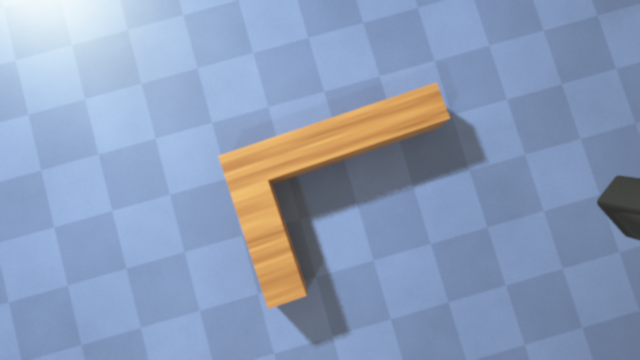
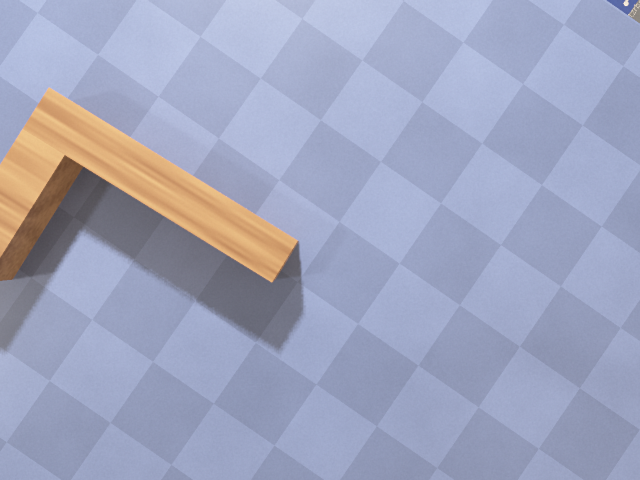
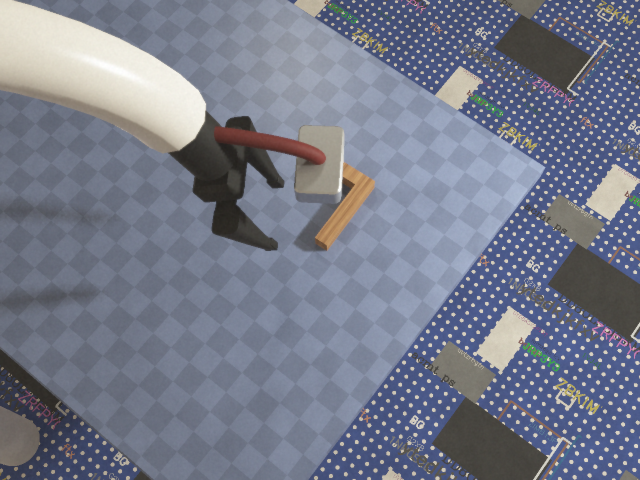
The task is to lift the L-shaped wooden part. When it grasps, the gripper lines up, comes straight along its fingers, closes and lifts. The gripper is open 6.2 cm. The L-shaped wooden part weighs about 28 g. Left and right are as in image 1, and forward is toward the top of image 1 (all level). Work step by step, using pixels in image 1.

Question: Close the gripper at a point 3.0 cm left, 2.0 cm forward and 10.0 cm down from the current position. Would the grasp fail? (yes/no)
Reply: Open fingertips: (417, 163) and (503, 59)
Their height above the table: 0.9 cm
Way in: clear.
The fingers overlap it by 0.8 cm from their tips.
They only catch its edge, so the first finger pushes it aside.
Answer: yes
